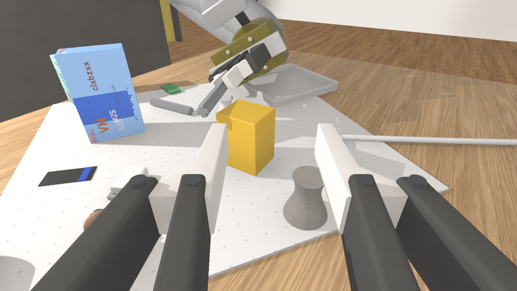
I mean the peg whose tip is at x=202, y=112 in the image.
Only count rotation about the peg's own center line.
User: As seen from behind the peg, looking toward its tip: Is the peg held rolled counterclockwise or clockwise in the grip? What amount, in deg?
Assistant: Counterclockwise, 18 degrees

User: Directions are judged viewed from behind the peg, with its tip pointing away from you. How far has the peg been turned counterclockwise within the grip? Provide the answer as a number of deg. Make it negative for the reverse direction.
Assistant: 18

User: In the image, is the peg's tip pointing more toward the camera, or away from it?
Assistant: Toward
